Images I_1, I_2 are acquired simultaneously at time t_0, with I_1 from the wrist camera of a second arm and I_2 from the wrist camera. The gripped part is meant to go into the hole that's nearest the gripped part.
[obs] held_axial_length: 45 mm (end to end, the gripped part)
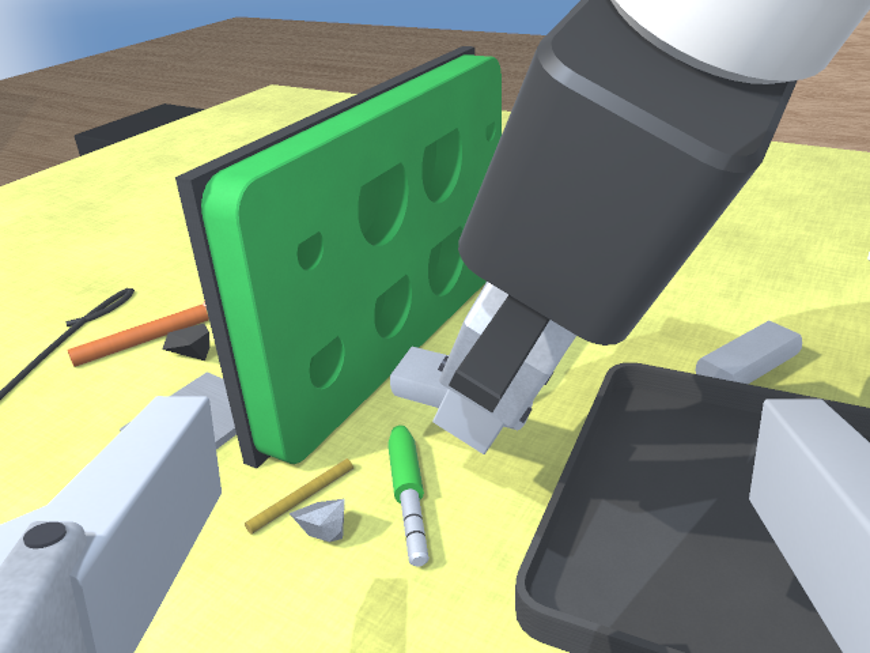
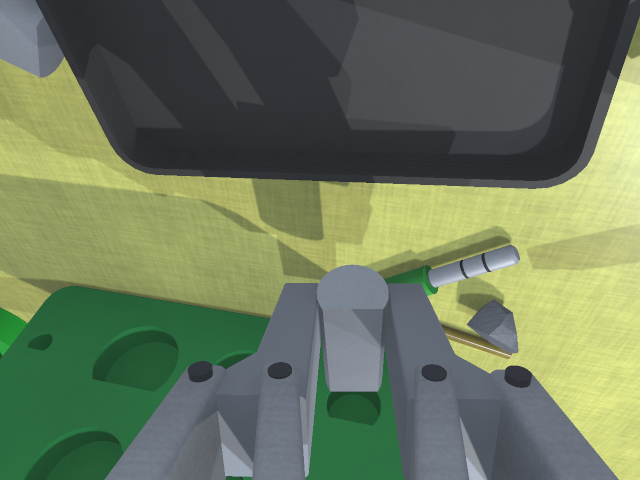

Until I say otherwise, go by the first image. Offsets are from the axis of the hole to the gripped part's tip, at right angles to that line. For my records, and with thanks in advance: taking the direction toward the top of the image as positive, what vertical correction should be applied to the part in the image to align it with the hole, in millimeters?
-4.6 mm
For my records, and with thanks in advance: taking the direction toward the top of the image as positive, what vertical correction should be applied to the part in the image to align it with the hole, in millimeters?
-4.6 mm
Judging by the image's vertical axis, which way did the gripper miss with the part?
Up
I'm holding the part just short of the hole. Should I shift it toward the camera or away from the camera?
I should shift it away from the camera.
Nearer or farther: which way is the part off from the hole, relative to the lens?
Nearer
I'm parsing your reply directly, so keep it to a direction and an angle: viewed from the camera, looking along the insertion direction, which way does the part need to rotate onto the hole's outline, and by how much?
clockwise 10.4°
